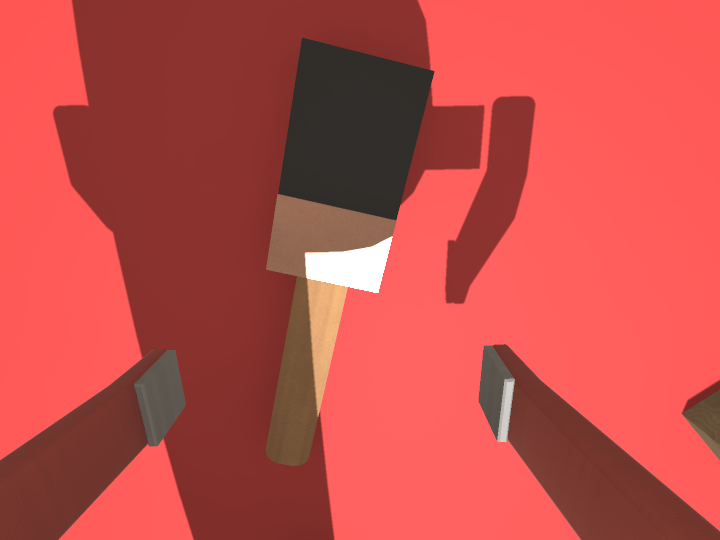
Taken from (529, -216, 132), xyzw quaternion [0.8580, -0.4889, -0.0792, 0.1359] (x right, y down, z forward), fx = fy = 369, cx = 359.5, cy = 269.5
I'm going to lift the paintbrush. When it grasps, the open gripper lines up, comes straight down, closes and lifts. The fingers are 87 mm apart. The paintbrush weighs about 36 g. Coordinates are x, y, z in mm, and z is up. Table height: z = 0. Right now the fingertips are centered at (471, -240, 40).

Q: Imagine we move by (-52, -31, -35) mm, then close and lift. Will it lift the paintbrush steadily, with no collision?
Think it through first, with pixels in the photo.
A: Open fingertips: (240, 450) and (441, 448)
Their height above the table: 6 mm
Way in: clear.
The fingers overlap it by 6 mm from their tips.
Width at the pads: 17 mm
Once gripped, the pads press on it head-on.
Weight: about 36 g
Center of mass: (327, 261), 83 mm horizontally from the middle of where it's gripped
The pads can hold that.
Answer: Yes.

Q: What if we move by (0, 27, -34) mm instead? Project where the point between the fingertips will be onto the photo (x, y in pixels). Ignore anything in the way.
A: (274, 288)

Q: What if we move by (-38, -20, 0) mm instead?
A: (326, 489)

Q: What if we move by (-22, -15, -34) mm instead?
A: (344, 382)

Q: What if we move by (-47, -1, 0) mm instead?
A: (261, 483)
